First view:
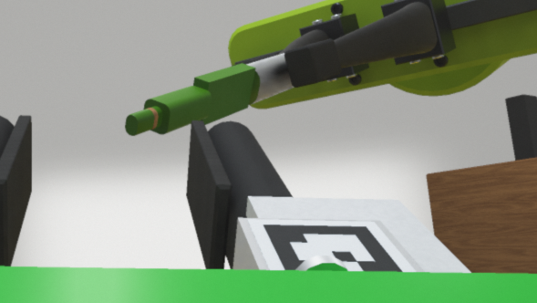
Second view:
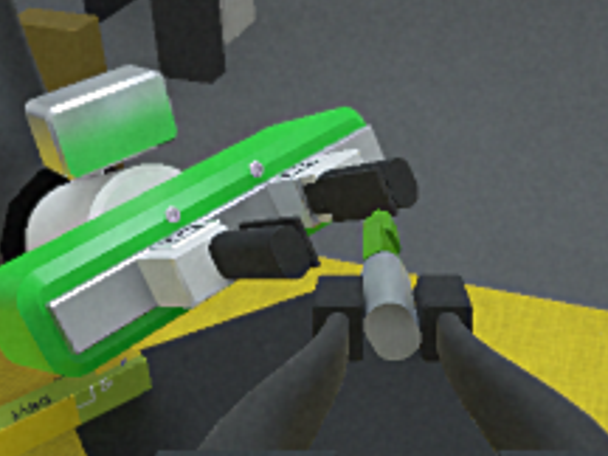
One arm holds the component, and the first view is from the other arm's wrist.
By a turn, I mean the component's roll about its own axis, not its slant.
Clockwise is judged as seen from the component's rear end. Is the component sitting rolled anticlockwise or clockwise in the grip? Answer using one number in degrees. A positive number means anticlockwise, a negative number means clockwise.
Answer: +29

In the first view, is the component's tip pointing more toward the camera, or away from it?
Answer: Toward
